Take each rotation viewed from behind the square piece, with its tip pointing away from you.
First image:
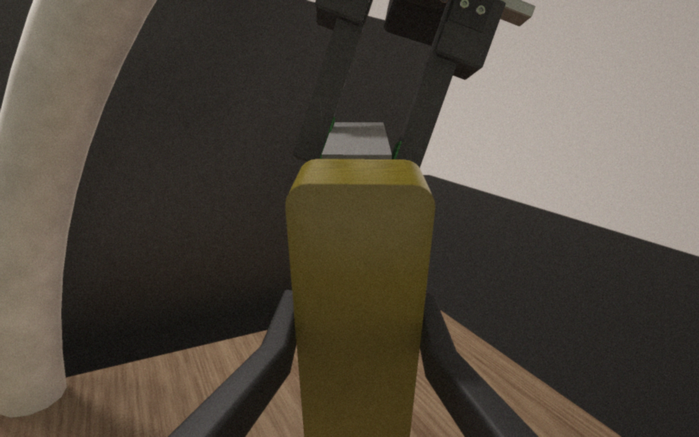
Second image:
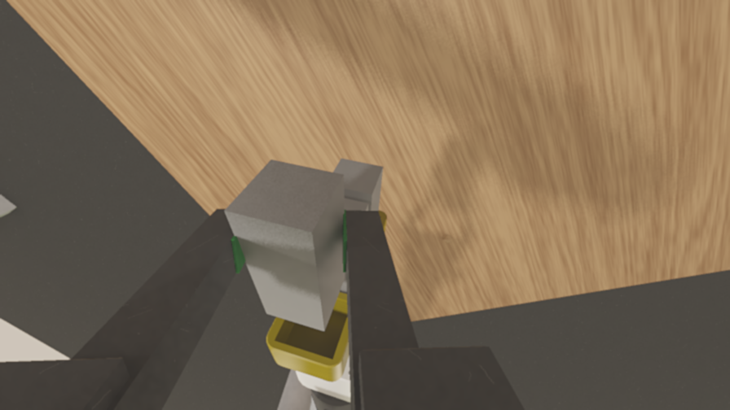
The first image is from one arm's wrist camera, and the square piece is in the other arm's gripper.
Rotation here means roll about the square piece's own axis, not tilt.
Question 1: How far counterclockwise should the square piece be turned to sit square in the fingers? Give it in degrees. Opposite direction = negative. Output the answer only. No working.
19
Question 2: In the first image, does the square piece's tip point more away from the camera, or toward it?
toward
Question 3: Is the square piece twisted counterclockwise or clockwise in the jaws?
clockwise
